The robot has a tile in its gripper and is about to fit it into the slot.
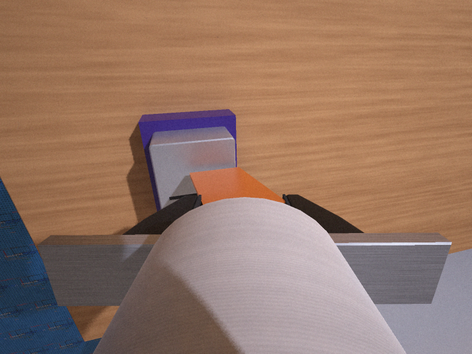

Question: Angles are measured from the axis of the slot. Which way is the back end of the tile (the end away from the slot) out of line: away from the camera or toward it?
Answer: Toward it
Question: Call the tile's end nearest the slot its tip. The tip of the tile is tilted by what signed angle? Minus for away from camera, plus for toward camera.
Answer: -10°
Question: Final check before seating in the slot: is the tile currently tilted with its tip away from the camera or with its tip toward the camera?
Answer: It is tilted with its tip 10° away from the camera.
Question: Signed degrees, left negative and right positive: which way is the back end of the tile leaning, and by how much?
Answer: +5°
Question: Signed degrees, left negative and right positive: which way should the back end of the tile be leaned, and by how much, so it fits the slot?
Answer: -5°
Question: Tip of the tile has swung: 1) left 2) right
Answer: 1
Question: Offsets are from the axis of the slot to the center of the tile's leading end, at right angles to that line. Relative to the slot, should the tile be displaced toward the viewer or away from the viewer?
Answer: Away from the viewer
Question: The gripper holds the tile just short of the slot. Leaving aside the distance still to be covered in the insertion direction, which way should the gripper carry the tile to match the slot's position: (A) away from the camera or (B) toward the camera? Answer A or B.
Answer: A
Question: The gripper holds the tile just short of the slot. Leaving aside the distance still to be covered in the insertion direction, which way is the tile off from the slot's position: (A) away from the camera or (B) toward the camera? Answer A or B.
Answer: B
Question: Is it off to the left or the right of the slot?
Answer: right
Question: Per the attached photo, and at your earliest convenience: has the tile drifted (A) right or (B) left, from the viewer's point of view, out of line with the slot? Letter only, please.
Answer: A
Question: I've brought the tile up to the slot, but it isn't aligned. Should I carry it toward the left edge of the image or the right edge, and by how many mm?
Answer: The left edge, 20.7 mm
